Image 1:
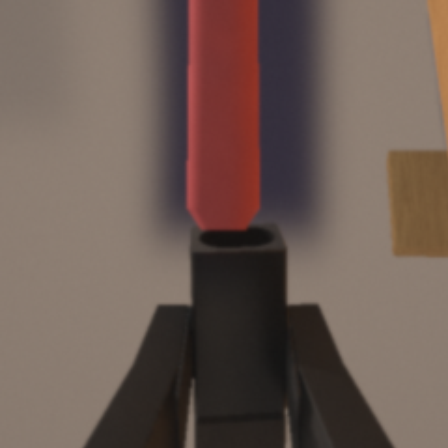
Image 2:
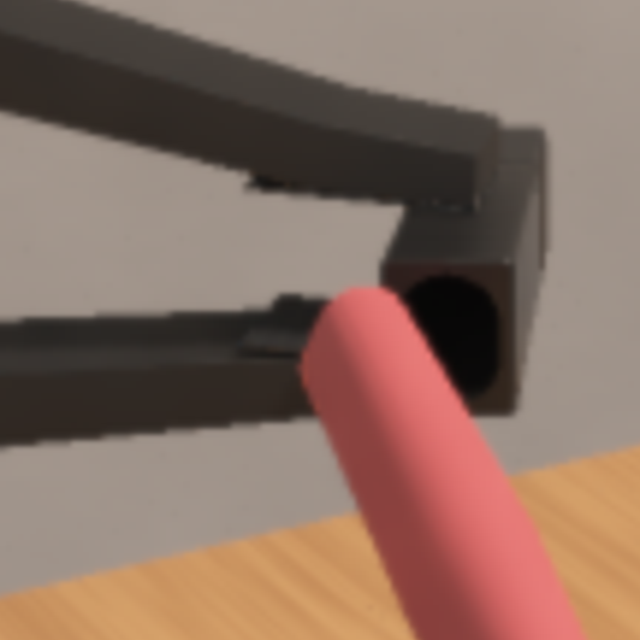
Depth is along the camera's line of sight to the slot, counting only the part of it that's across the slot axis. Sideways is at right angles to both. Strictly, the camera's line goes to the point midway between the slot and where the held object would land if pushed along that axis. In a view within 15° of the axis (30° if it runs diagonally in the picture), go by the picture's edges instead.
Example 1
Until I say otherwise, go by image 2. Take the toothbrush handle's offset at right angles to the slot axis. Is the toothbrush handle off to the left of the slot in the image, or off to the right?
It's off to the left.

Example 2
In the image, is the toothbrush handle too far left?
Yes

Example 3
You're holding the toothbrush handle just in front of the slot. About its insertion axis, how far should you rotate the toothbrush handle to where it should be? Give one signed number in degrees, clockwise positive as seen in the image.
-26°

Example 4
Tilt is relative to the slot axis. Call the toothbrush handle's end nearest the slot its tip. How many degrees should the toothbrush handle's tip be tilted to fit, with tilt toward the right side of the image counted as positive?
20°
